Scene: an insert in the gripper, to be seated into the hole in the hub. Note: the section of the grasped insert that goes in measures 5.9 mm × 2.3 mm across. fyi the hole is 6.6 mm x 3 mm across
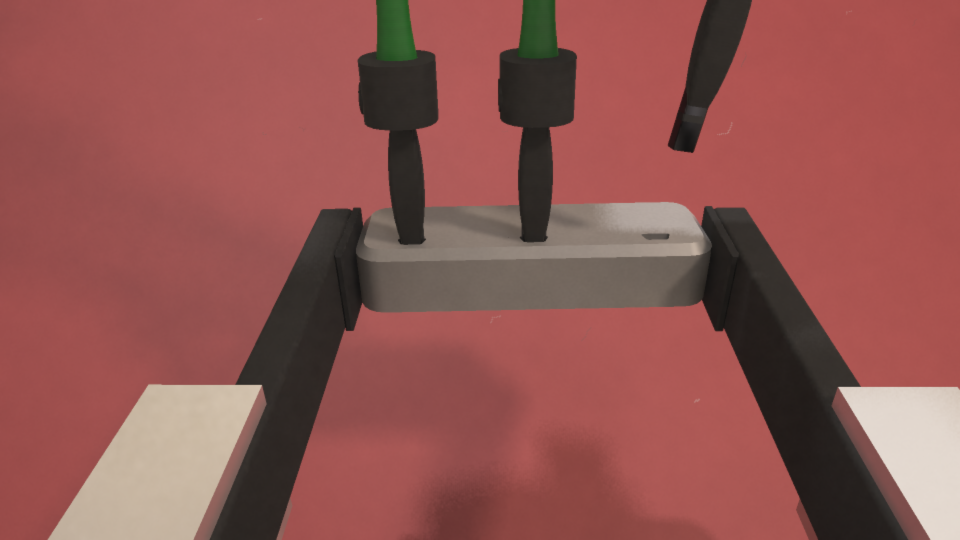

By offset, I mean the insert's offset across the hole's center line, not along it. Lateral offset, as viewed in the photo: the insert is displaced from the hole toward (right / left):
Right
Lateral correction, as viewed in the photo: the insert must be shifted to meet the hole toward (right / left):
Left
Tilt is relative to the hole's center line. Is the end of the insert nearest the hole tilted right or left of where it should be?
left
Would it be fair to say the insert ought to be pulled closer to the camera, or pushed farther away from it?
pushed
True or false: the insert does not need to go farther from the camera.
False
